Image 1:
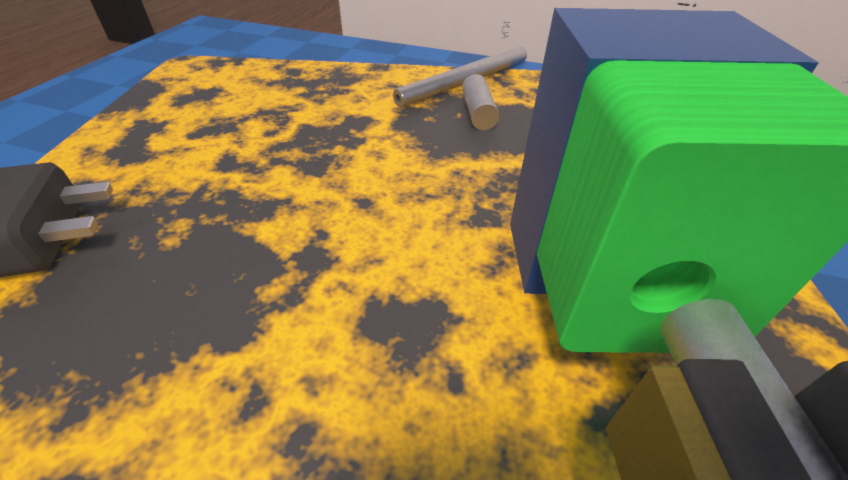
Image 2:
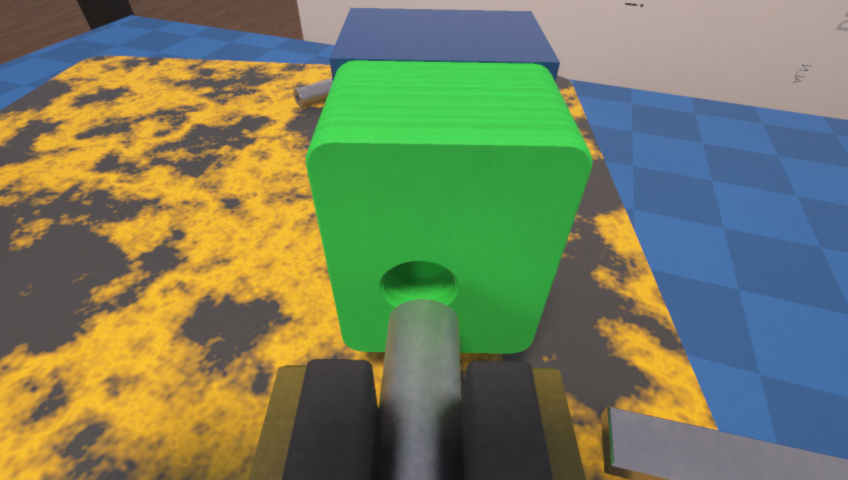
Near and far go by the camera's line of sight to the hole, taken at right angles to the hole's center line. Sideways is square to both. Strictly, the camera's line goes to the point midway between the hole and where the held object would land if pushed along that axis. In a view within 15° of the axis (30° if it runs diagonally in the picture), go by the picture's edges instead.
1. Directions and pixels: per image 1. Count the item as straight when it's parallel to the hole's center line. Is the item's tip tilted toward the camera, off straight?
No.

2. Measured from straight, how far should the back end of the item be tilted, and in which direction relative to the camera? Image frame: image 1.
3.4°, away from the camera

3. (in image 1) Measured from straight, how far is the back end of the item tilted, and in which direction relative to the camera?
3.4°, toward the camera

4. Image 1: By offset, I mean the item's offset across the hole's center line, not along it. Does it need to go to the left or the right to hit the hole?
left
